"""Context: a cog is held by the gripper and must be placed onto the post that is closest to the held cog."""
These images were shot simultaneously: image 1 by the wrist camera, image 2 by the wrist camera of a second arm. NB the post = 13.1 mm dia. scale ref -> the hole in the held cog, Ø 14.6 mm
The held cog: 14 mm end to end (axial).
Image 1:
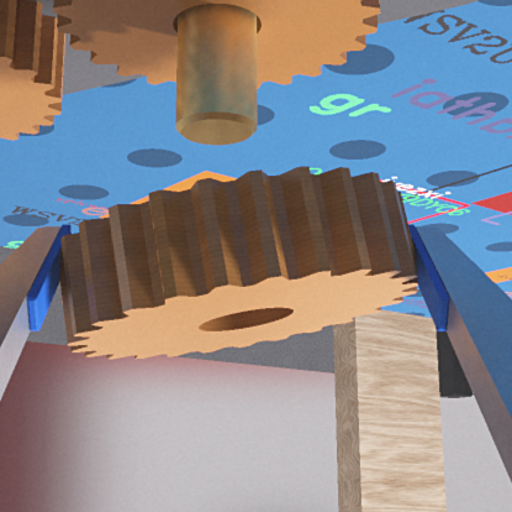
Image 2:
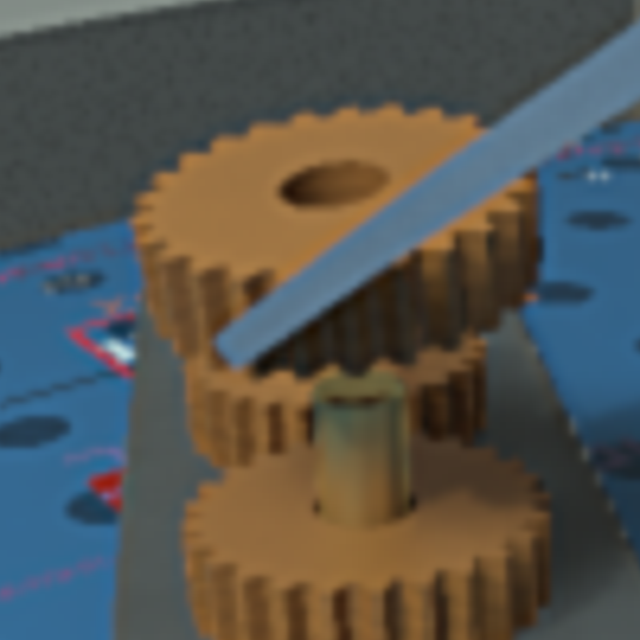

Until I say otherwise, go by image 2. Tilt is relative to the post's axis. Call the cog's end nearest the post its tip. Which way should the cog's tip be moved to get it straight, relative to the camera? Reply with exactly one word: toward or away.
toward

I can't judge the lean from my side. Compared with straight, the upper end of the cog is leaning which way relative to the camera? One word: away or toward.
toward

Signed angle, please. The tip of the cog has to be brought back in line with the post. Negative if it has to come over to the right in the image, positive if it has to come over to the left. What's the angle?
4°

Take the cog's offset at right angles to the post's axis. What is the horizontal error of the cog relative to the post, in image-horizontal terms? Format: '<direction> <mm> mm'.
left 1 mm

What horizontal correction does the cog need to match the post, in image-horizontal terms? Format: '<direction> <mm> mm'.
right 1 mm

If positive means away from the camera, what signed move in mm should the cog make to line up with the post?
+2 mm

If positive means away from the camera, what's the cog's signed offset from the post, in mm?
-2 mm

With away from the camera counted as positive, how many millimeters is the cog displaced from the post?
-2 mm
